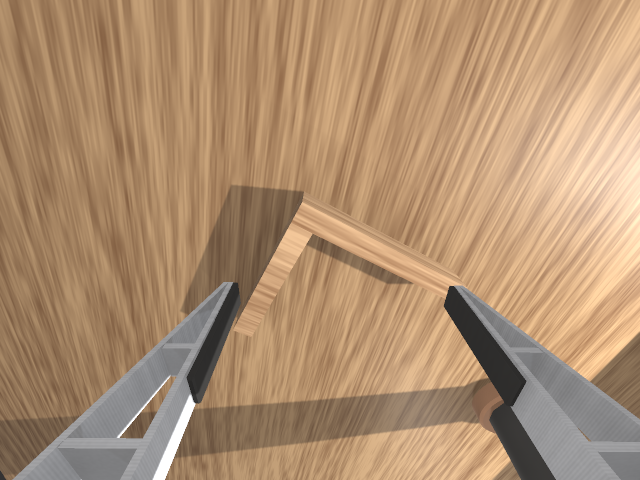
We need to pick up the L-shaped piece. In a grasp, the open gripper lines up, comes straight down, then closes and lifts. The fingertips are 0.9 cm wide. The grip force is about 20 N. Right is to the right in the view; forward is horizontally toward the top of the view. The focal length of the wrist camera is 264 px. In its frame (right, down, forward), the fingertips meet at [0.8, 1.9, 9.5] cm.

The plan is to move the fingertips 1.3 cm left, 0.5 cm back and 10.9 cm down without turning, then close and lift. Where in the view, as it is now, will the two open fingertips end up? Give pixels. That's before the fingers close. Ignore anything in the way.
[263, 205] and [363, 207]

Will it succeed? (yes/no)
no
